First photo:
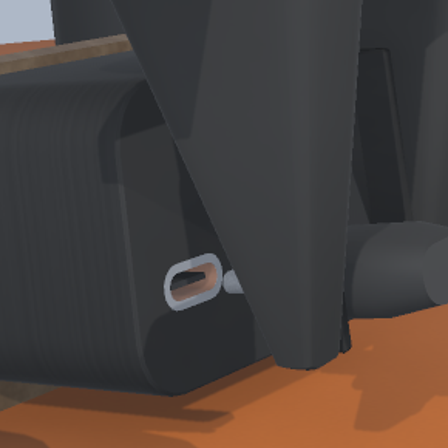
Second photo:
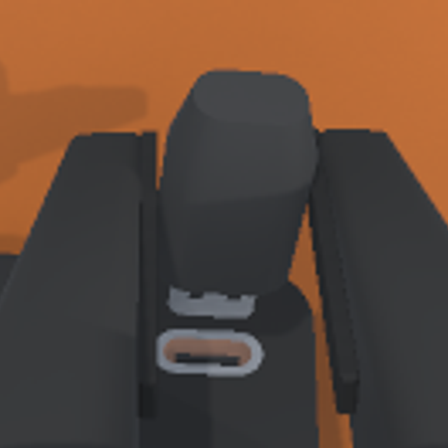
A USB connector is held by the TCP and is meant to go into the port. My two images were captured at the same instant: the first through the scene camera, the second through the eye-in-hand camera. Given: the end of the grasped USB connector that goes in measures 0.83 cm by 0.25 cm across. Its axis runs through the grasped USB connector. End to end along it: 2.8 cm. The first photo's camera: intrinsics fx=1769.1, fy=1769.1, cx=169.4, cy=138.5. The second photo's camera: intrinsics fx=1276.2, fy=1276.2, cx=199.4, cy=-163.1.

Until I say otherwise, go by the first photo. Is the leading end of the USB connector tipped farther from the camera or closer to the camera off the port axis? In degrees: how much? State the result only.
7.7 deg farther

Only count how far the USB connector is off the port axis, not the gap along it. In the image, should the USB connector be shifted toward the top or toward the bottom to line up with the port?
Toward the bottom

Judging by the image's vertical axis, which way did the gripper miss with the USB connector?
Up

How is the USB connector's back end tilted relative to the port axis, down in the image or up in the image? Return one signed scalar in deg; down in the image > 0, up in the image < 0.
-3.1

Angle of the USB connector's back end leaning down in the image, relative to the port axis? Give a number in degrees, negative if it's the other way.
-3.1

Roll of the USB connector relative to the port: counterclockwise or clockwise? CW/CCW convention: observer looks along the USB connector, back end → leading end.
Counterclockwise

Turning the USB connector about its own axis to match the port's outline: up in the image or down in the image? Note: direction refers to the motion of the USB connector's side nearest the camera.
Up

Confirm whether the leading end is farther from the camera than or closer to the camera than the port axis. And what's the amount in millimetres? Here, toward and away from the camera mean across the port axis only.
0.5 mm closer

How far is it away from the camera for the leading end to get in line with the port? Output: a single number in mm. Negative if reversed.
0.5
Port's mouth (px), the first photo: (193, 281)
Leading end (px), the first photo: (246, 274)
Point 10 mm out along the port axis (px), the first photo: (265, 284)
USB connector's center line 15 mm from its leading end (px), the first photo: (349, 271)
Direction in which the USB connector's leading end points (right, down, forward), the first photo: [-0.70, 0.08, 0.71]
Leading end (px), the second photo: (210, 307)
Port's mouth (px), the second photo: (207, 352)
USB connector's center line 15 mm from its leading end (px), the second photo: (230, 203)
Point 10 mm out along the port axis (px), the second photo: (208, 280)
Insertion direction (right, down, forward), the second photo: [-0.01, 0.89, 0.46]
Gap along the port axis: 7.7 mm
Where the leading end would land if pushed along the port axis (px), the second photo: (209, 361)
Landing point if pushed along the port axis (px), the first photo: (191, 272)

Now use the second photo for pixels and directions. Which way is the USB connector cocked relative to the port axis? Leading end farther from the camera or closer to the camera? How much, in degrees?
5.1 deg farther

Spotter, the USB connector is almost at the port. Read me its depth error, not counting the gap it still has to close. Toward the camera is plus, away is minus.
+1.1 mm

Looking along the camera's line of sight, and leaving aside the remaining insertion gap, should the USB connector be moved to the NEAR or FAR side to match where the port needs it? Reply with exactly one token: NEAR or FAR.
FAR
